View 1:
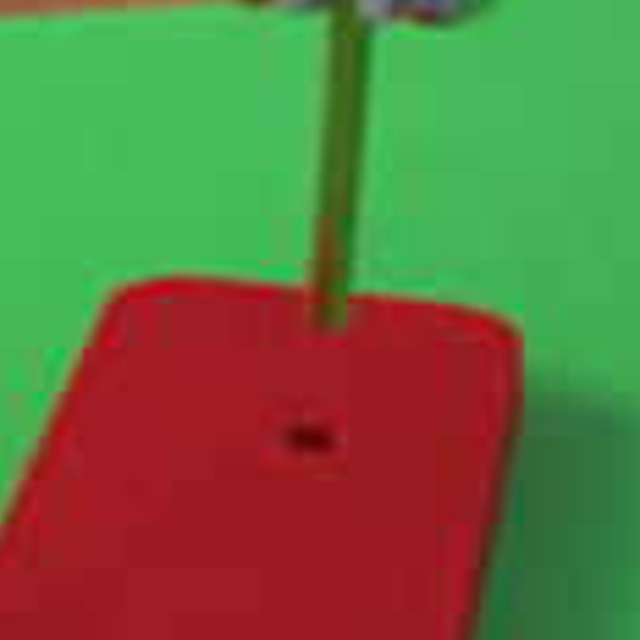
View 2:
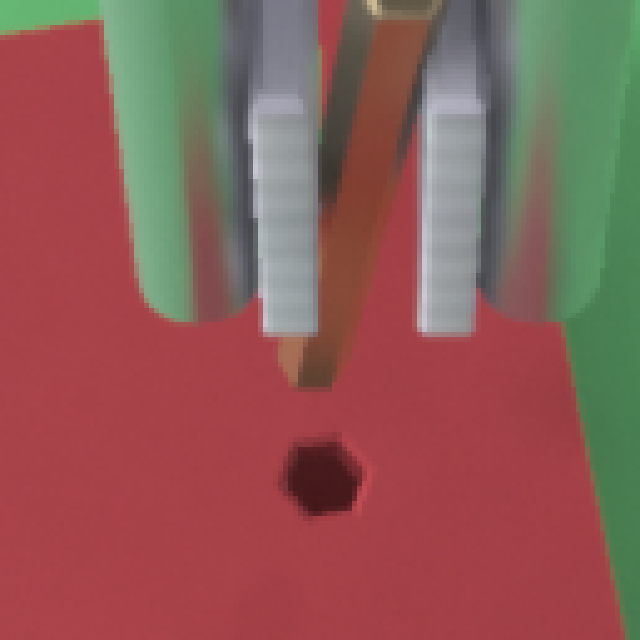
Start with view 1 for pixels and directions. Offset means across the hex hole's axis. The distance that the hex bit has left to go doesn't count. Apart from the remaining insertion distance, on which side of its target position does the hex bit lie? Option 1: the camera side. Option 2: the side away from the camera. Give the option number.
2

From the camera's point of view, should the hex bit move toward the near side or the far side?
Toward the near side.

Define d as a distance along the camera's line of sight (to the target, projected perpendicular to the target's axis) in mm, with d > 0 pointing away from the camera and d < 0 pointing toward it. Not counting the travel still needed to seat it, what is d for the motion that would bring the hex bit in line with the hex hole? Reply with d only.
-5

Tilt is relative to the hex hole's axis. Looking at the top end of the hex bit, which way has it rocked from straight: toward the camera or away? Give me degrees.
Away from the camera, 2°

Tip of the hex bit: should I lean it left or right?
Right.

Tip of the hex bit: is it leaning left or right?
Left.

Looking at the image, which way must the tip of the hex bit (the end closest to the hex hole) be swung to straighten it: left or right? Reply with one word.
right

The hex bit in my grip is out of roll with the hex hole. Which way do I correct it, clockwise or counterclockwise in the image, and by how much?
Counterclockwise, by 11°.

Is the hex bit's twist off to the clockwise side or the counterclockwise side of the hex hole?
clockwise
